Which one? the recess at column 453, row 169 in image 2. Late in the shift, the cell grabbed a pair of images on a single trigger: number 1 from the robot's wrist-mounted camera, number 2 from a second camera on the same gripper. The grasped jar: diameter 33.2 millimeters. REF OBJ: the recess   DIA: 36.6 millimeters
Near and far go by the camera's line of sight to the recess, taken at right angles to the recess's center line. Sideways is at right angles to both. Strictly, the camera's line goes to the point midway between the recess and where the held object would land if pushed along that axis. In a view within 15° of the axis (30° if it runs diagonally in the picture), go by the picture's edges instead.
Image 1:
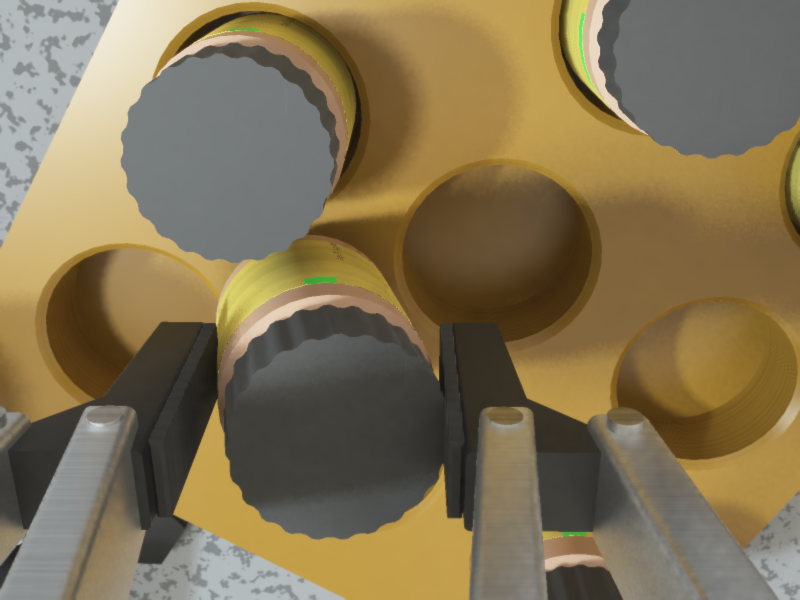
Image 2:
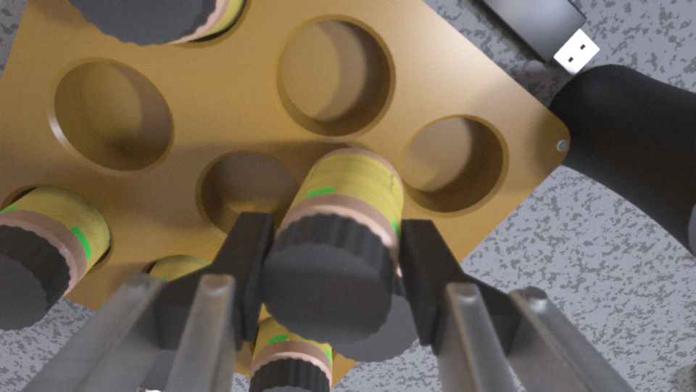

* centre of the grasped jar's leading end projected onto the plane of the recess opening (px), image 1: (308, 304)
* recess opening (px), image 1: (135, 337)
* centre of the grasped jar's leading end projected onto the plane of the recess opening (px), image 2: (353, 183)
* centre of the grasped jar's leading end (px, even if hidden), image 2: (354, 190)
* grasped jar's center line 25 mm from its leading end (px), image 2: (342, 232)

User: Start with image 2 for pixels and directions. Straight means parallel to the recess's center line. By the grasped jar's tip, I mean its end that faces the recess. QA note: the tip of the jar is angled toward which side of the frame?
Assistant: Right

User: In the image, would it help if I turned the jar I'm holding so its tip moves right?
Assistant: No
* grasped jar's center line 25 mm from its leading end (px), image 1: (320, 367)
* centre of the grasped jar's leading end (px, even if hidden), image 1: (305, 316)
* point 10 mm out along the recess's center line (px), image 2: (461, 181)

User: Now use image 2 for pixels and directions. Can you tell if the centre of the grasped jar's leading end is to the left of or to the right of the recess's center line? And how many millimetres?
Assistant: left, 33.9 mm

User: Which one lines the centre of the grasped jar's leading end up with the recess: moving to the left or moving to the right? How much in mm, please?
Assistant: right, 33.9 mm
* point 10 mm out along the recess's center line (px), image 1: (121, 360)

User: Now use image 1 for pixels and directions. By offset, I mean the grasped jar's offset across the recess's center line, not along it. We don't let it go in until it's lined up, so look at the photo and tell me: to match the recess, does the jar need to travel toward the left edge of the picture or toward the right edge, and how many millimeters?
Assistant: Toward the left edge, 27.9 mm

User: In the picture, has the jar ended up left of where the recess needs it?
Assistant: No

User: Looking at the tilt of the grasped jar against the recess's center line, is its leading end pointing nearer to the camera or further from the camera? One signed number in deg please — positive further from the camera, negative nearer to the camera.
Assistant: 8.9

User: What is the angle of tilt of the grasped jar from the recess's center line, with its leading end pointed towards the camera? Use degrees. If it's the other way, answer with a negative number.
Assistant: -8.9
